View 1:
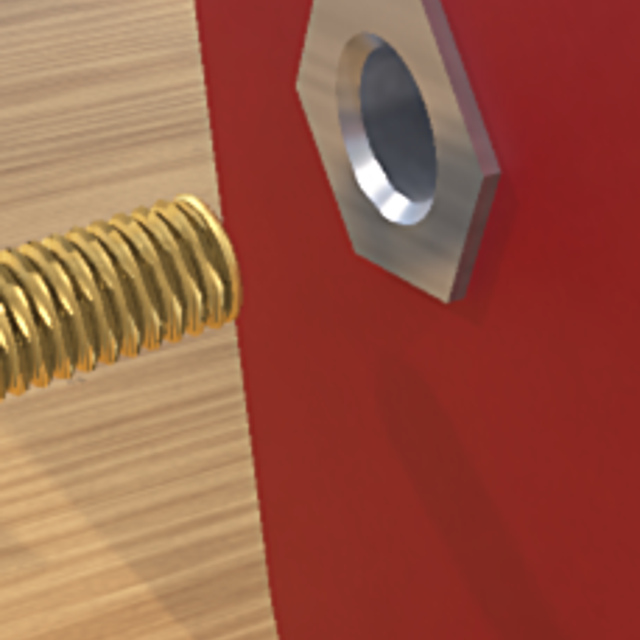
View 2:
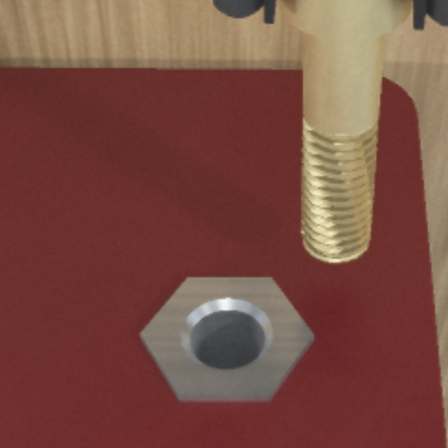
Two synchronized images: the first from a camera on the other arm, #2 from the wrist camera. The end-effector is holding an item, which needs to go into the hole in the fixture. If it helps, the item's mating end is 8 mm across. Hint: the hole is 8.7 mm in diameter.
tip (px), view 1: (211, 257)
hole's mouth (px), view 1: (385, 129)
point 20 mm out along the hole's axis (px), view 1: (19, 217)
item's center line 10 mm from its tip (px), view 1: (41, 312)
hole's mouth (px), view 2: (226, 334)
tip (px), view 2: (335, 240)
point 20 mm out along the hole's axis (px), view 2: (216, 207)
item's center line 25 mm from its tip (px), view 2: (343, 47)
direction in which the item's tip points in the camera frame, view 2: [-0.01, 0.60, 0.80]
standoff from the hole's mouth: 5 mm
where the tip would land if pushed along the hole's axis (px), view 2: (334, 270)
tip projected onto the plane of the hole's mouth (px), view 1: (293, 235)

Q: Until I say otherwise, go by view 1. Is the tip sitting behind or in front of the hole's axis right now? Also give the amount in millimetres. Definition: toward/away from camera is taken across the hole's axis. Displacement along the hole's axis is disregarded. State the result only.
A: behind, 15 mm

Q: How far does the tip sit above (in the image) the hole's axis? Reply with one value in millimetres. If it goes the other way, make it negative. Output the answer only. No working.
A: -4

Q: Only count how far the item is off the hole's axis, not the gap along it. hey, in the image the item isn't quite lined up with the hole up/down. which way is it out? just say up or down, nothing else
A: down

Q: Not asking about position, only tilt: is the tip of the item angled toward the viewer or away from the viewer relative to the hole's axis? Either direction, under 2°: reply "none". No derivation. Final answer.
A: none

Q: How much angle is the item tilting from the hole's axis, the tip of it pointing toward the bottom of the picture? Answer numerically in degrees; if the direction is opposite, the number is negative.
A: -3

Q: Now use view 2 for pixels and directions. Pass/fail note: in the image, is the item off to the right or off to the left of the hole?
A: Off to the right

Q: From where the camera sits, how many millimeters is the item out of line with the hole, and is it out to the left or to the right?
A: 13 mm, to the right

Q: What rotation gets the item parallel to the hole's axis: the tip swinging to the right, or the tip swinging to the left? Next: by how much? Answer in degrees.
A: 0°
